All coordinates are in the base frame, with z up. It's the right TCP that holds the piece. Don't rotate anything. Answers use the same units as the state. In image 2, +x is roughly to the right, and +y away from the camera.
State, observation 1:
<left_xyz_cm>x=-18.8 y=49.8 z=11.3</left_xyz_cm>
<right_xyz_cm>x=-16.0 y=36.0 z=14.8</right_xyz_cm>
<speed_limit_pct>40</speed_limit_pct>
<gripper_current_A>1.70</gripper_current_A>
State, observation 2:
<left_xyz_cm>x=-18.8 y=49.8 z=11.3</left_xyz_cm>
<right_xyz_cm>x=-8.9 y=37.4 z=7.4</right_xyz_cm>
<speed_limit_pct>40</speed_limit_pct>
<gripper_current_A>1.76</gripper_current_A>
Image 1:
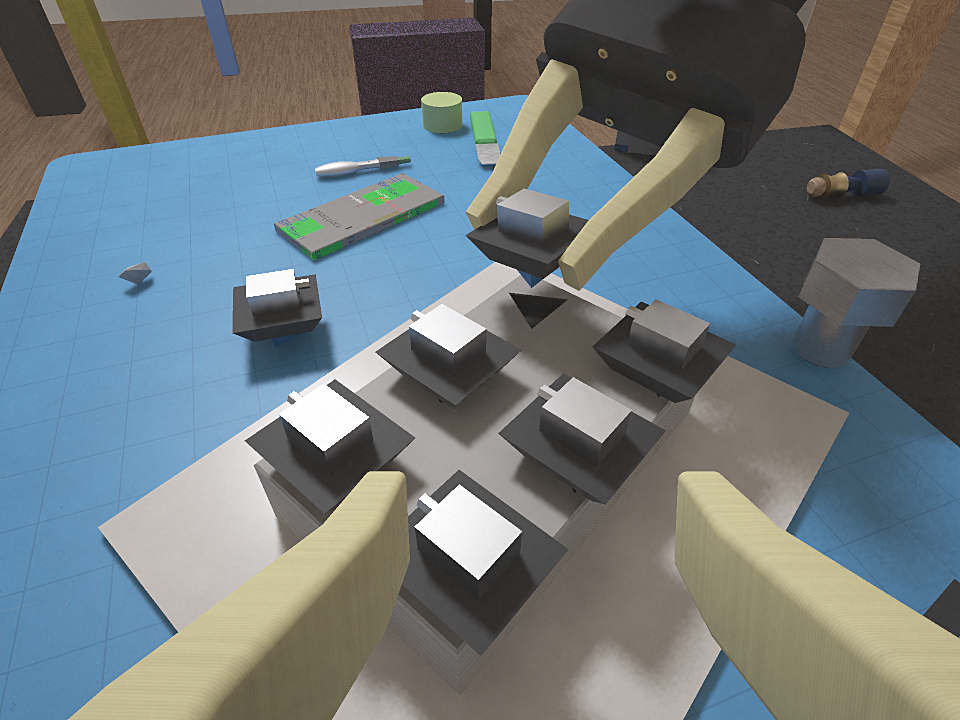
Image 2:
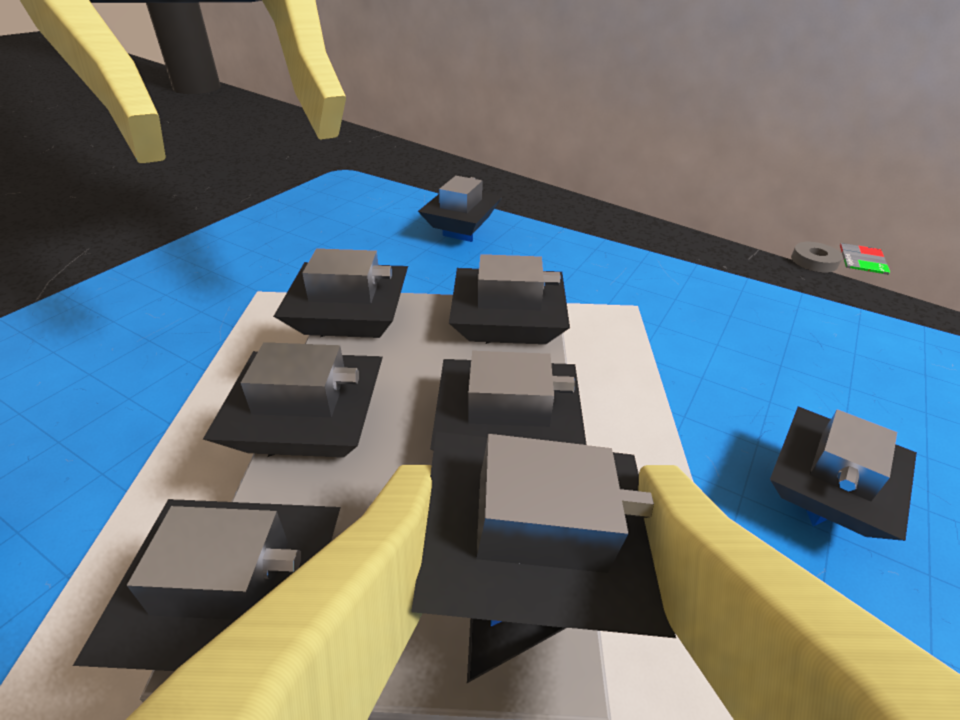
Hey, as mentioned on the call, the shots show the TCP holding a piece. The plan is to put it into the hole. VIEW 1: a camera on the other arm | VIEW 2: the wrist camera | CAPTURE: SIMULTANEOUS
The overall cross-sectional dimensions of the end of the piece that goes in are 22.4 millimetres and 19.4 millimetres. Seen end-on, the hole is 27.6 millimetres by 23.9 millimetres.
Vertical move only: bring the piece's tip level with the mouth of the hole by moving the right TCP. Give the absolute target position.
x=-8.9 y=37.4 z=5.6
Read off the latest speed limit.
40%
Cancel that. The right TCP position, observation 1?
x=-16.0 y=36.0 z=14.8
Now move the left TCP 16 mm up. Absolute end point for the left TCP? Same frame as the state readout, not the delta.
x=-18.8 y=49.8 z=12.9
